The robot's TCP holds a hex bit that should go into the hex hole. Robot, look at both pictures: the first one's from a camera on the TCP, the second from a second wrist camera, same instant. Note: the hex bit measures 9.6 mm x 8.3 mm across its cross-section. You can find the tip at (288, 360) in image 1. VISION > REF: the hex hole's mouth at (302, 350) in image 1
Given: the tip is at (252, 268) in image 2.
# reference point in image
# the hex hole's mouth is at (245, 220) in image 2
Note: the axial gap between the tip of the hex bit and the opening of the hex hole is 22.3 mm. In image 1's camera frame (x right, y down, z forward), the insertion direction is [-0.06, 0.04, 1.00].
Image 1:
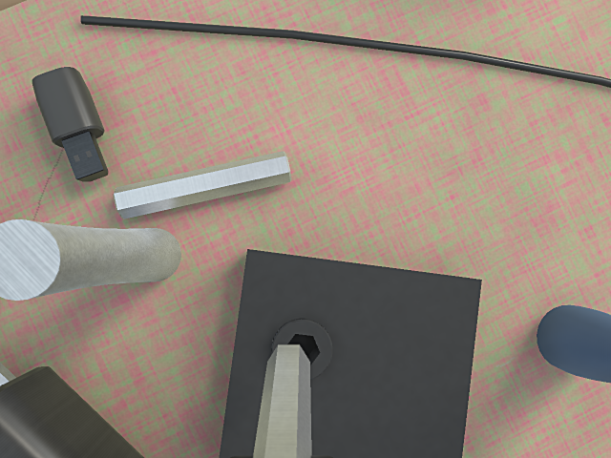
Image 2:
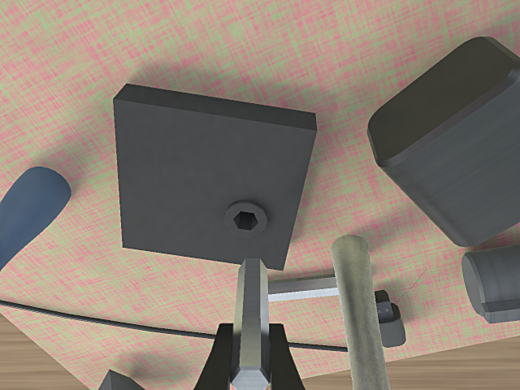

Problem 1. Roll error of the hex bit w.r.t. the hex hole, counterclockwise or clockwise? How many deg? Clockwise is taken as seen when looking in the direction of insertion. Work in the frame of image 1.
8° counterclockwise

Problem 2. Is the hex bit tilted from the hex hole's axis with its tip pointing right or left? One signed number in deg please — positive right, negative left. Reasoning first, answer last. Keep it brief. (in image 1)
Tip at (288, 360)
30 mm back along its center line: (283, 445)
If it were straight, that would be at (294, 399)
The difference has a component of 10.9 px left
At about 5.96 px/mm, that's 10.9 / 5.96 = 1.8 mm
Its back end leans asin(1.8 / 30) = 3° that way, so its tip points right
Answer: 3

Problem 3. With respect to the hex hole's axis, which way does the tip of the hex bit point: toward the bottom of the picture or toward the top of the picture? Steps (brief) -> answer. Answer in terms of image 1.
Tip at (288, 360)
30 mm back along its center line: (283, 445)
If it were straight, that would be at (294, 399)
The difference has a component of 48.6 px toward the bottom of the picture
At about 6.05 px/mm, that's 48.6 / 6.05 = 8.0 mm
Its back end leans asin(8.0 / 30) = 15° that way, so its tip points toward the top of the picture
Answer: Up

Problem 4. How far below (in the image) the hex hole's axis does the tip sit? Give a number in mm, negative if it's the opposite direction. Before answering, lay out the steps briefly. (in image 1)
Tip at (288, 360), hex hole at (302, 350)
Gap along the axis ≈ 22.3 mm
Pushed straight in, it lands at (286, 342)
Its miss has a component of 8.2 px toward the top of the picture
Scale that way ≈ 3.73 px/mm
Offset = 8.2 / 3.73 = 2.2 mm
Answer: -2.2

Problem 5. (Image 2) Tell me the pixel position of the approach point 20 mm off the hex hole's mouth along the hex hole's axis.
(240, 258)

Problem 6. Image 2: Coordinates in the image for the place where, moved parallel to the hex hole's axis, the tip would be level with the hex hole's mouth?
(257, 226)

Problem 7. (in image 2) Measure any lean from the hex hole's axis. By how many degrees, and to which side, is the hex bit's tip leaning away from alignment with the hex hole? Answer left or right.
2 degrees, left
